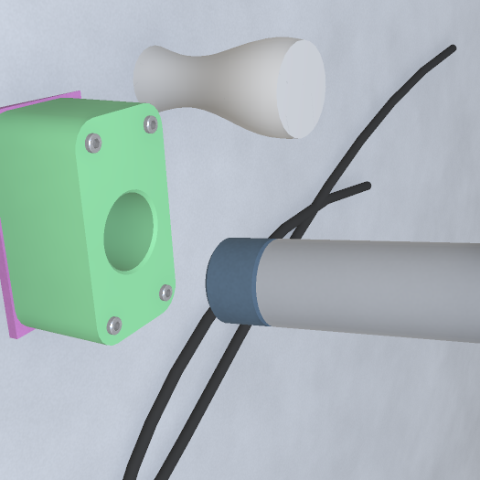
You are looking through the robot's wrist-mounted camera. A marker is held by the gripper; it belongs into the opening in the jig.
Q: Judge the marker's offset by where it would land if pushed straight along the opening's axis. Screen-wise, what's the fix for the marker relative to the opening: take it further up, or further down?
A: Take it further up on the screen.
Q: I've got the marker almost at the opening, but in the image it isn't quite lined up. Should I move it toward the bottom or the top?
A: top
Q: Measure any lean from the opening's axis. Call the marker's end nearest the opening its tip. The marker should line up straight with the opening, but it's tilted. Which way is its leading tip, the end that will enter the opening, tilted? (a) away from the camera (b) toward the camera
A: a
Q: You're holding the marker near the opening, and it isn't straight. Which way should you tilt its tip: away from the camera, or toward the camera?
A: toward
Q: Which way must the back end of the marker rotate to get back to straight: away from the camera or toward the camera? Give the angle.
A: Away from the camera, 2.4°
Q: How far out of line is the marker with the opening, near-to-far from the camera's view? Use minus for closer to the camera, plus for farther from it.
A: -12.3 mm
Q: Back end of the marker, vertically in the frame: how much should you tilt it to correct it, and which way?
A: 6.0°, down
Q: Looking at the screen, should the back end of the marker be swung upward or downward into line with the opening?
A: downward
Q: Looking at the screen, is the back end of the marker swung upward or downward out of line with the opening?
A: upward
